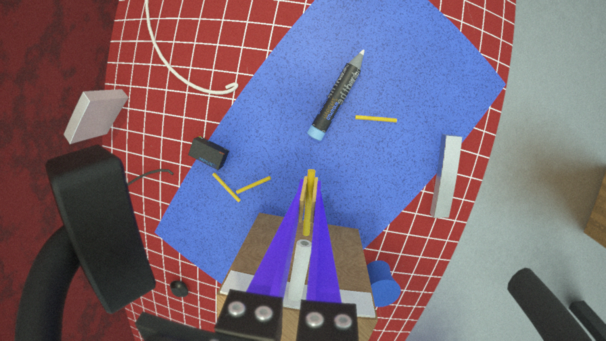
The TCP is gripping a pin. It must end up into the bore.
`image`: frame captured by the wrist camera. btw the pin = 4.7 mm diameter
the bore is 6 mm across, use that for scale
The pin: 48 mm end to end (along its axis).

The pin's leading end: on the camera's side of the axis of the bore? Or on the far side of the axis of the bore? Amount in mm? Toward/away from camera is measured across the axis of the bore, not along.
1.8 mm to the far side
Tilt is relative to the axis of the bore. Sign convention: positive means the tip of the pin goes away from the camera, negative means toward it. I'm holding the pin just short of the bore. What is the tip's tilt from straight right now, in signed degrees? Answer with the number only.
6
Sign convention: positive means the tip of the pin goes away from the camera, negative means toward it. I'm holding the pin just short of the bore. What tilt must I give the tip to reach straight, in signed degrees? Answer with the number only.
-6
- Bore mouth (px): (304, 243)
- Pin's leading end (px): (306, 234)
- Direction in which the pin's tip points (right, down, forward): [-0.07, 0.92, 0.37]
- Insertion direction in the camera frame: [-0.15, 0.95, 0.28]
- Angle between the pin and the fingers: 90 degrees
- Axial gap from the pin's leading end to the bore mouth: 6.4 mm
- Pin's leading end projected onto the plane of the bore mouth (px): (304, 241)
